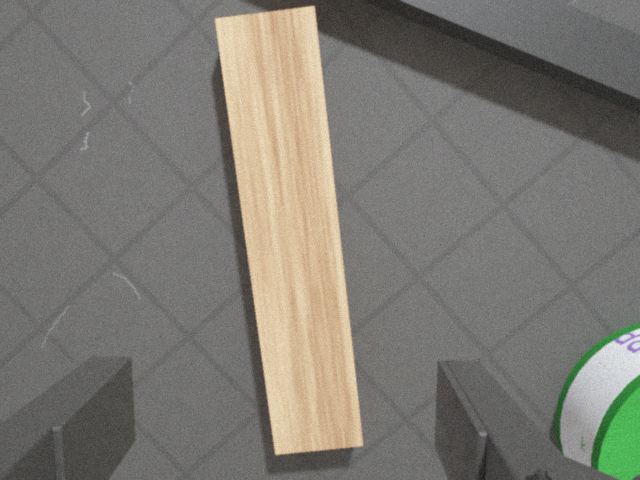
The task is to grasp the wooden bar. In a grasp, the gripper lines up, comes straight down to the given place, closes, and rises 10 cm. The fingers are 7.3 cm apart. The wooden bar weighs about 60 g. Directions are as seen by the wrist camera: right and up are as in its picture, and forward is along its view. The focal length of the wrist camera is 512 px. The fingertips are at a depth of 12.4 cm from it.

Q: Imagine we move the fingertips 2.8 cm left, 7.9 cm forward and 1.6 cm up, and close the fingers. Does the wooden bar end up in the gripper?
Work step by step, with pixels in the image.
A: Open fingertips: (137, 298) and (320, 299)
Their height above the table: 0.8 cm
Way in: a finger hits the wooden bar at (321, 279).
Answer: No

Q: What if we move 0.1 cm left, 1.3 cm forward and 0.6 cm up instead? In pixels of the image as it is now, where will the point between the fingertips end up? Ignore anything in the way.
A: (284, 362)

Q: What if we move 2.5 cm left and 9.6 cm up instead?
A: (181, 2)

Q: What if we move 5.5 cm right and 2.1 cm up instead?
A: (510, 311)

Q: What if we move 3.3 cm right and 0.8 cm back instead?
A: (428, 412)
